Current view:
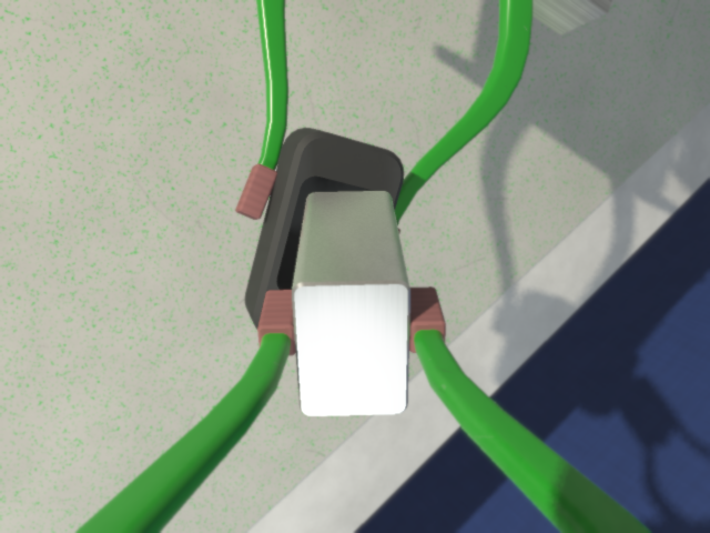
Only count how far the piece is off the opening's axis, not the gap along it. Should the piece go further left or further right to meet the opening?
left

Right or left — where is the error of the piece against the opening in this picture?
Right

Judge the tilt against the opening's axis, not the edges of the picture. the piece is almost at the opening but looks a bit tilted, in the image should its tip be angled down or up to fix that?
its tip should be angled down.

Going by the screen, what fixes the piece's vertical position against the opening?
Bring it lower

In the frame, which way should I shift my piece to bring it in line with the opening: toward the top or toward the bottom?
bottom

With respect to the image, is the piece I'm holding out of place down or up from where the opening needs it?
up

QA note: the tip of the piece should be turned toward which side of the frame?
Left

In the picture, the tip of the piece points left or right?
right

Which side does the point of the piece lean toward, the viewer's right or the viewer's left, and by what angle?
The viewer's right, 17°

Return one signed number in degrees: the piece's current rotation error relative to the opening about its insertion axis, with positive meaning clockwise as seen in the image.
-19

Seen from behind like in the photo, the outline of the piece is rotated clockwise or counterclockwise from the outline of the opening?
counterclockwise

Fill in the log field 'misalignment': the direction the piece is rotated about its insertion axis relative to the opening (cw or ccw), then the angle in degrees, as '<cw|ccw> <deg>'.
ccw 19
